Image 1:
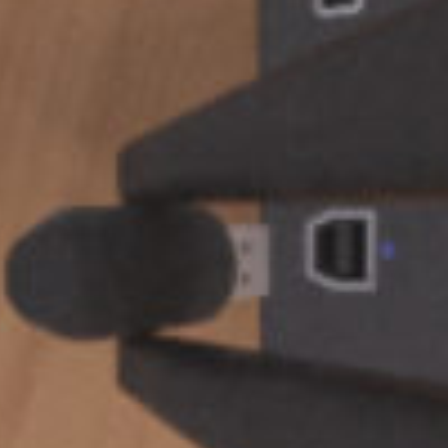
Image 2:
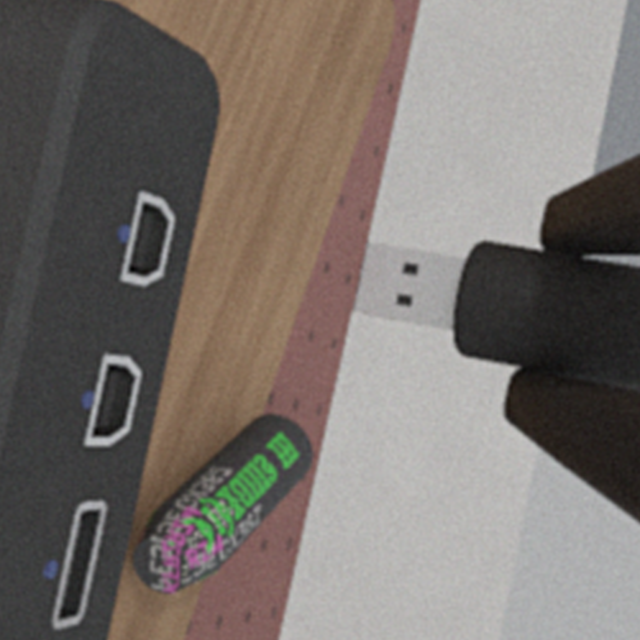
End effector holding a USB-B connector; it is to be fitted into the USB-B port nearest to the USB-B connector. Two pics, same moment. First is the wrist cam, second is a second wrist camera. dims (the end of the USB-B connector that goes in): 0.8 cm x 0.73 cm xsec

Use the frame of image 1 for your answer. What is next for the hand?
It's lined up and straight, so push it straight in.
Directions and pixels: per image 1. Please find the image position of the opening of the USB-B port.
[340, 249]
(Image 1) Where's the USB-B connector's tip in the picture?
[241, 259]
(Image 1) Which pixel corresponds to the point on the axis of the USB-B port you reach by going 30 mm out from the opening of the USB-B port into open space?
[229, 259]
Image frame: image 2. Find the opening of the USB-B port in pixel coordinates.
[149, 241]
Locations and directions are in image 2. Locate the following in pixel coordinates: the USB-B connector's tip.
[369, 279]
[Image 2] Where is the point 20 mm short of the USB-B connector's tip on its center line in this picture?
[538, 309]
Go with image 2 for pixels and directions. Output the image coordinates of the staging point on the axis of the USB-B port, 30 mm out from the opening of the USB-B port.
[390, 284]
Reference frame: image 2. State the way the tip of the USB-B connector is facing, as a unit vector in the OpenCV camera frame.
[-0.97, -0.17, 0.19]
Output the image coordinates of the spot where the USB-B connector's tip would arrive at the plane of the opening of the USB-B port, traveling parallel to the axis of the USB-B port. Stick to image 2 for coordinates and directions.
[149, 240]
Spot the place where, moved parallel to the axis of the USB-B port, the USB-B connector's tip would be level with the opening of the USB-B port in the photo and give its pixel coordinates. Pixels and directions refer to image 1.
[341, 250]
